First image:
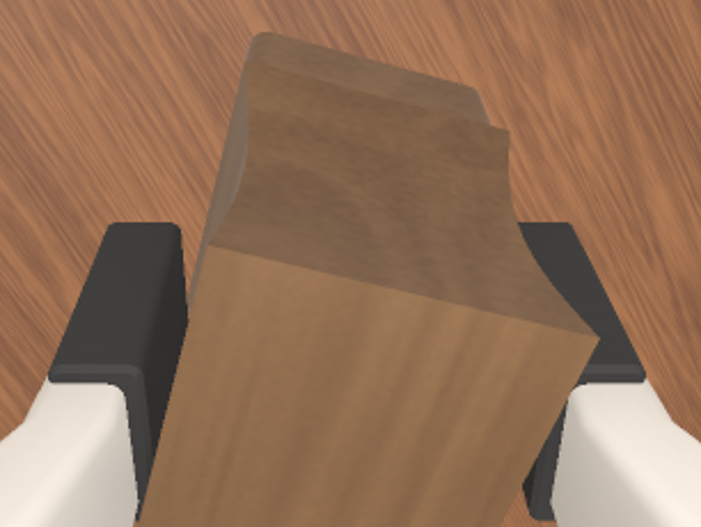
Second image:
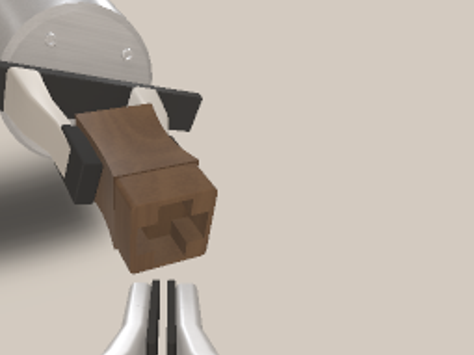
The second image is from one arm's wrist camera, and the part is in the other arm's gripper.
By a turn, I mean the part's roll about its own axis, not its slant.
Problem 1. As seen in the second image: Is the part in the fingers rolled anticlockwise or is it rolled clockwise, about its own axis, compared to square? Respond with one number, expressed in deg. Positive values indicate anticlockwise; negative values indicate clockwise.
15

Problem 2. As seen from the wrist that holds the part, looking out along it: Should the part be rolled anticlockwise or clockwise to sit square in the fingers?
Anticlockwise
